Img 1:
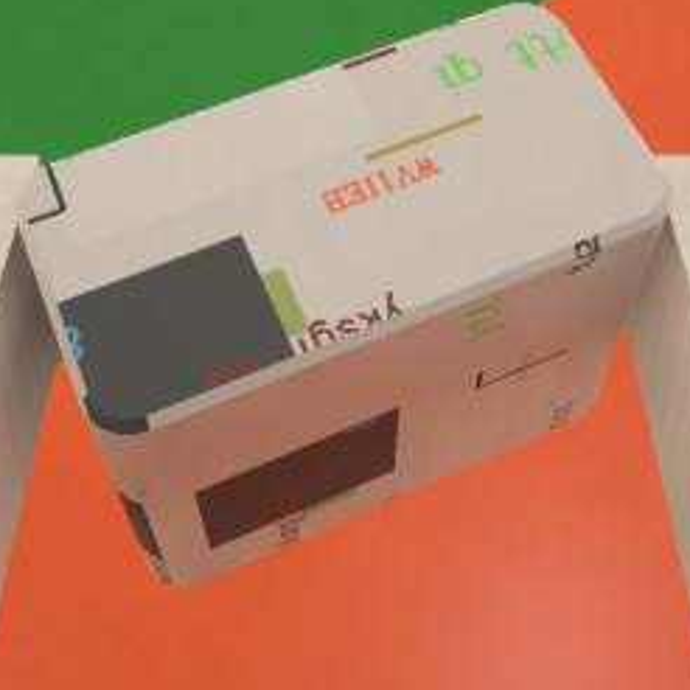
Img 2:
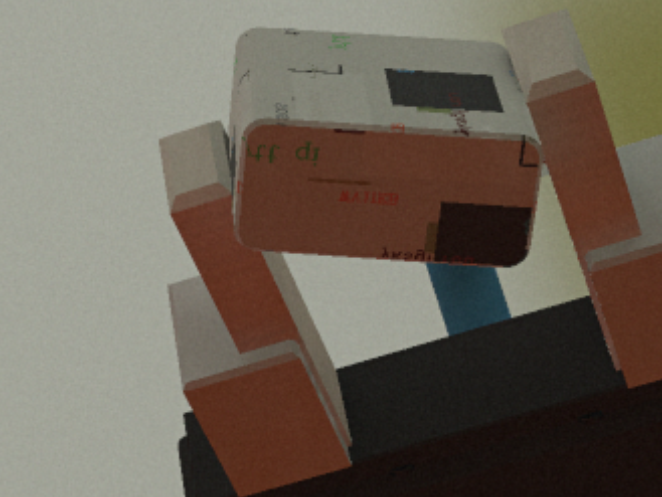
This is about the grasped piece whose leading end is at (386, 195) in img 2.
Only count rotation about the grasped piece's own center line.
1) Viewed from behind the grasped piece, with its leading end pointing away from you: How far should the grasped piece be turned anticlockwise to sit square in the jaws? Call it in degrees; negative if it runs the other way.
-24

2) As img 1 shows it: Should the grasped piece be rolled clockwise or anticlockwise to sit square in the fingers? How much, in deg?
24° clockwise

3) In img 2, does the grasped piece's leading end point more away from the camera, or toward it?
Toward

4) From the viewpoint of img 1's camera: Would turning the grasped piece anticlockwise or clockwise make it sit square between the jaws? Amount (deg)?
24° clockwise

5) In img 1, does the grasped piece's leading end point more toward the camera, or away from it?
Away
